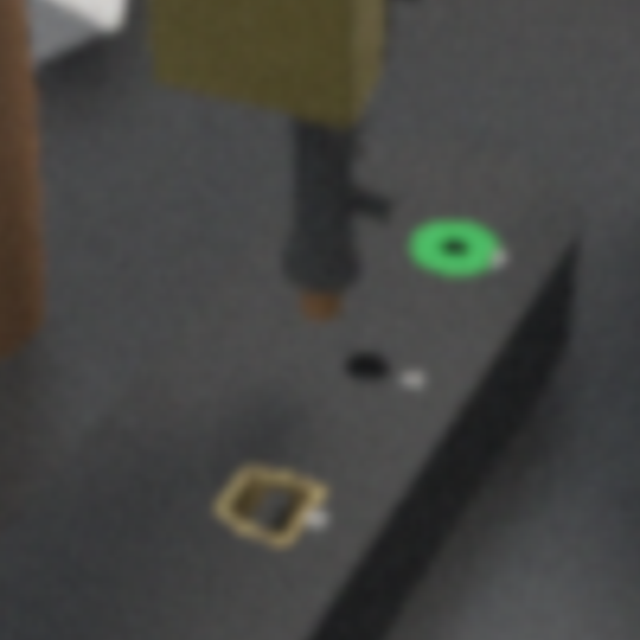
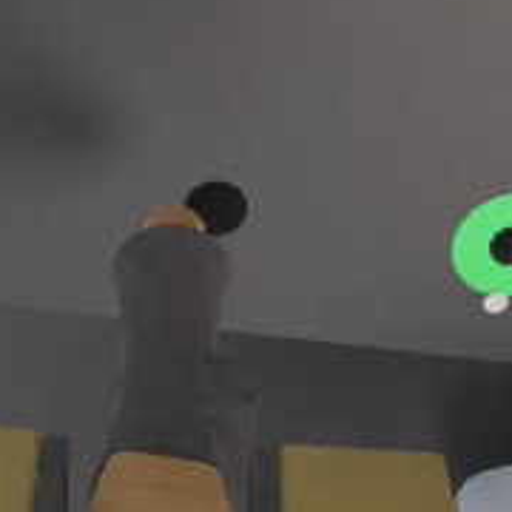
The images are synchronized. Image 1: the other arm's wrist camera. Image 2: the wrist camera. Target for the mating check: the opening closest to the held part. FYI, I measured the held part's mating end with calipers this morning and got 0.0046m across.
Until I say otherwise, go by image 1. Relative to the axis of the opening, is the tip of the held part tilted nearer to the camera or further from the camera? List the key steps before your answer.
If it were straight, the held part would be seen about 52° from end-on
It's seen about 47° from end-on
Its rear end leans 52 - 47 = 5° nearer to the camera, so its tip points further from the camera
Answer: further

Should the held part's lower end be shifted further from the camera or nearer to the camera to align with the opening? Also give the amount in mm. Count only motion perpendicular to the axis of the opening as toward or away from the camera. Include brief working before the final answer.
Image 1: tip at x=321, y=308, opening at x=368, y=366
Image 2: tip at x=175, y=229, opening at x=215, y=209
Let g be the gap along the axis, d the offset away from image 1's camera, and s the offset to the right in image 1
s ≈ -5.1 mm
In image 1 it looks 6.0 mm out along the axis: 0.77 g + 0.63 d + 0.01 s = 6.0
In image 2 it looks -3.2 mm across the axis (right is positive): 0.99 d + 0.15 s = -3.2
Solving: g = 9.9 mm, d = -2.5 mm
Answer: 2.5 mm further

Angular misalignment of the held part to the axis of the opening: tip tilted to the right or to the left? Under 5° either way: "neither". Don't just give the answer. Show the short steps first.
Tip at x=321, y=308
20 mm back along its center line: x=322, y=164
If it were straight, that would be at x=323, y=155
The difference has a component of 1.0 px to the left
At about 9.73 px/mm, that's 1.0 / 9.73 = 0.1 mm
Its rear end leans asin(0.1 / 20) = 0° that way
Answer: neither

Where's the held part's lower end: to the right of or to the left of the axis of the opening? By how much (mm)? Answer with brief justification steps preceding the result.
Tip at x=321, y=308, opening at x=368, y=366
Gap along the axis ≈ 9.9 mm
Pushed straight in, it lands at x=320, y=379
Its miss has a component of 46.9 px to the left
Scale that way ≈ 9.13 px/mm
Offset = 46.9 / 9.13 = 5.1 mm
Answer: 5.1 mm left
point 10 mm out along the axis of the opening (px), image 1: x=369, y=295
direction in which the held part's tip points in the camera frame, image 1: [0.07, 0.82, 0.57]
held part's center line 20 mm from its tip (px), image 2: x=165, y=392
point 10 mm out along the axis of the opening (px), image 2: x=222, y=278
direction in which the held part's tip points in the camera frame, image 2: [0.04, -0.66, 0.75]
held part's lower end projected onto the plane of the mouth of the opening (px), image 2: x=169, y=162

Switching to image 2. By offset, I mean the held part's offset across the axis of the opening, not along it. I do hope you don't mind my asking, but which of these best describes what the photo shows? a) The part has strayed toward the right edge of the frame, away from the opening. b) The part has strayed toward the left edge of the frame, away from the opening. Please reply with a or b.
b

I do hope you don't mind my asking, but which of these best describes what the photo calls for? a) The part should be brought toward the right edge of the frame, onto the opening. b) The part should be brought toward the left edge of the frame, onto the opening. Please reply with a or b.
a
